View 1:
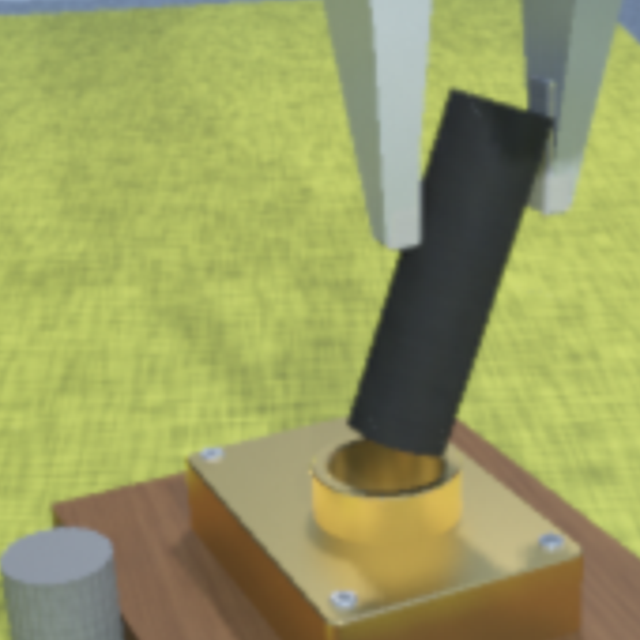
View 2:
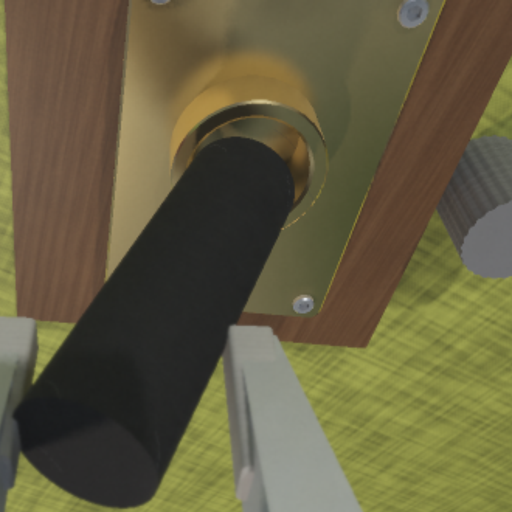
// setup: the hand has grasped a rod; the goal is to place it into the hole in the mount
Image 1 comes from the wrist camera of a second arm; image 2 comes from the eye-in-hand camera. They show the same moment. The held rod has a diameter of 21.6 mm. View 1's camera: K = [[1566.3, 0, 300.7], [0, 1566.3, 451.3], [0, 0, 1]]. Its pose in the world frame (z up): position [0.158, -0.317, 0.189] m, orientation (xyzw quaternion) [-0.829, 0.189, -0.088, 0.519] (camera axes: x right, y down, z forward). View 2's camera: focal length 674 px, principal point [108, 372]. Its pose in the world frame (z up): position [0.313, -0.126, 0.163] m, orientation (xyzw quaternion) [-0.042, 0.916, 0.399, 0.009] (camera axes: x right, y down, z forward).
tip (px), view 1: [396, 436]
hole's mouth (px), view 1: [386, 462]
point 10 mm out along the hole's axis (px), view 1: [385, 419]
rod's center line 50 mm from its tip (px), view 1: [470, 204]
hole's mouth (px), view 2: [248, 176]
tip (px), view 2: [239, 189]
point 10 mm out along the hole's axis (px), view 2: [253, 204]
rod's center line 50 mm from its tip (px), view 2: [142, 354]
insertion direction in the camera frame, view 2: [0.05, -0.73, 0.68]
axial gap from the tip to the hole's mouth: 5.5 mm
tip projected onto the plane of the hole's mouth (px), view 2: [237, 174]
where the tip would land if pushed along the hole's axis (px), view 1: [396, 460]
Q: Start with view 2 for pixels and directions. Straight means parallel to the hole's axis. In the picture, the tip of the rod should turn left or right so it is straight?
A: left
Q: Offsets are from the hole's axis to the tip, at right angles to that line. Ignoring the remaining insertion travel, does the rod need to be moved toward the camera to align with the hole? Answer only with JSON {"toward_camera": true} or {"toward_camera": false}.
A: {"toward_camera": false}
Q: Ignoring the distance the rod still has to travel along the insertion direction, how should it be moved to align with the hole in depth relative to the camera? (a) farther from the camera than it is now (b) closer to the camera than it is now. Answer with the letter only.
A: a
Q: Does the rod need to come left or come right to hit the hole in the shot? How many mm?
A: Right, 2.1 mm
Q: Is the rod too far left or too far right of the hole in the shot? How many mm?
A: Left, 2.1 mm
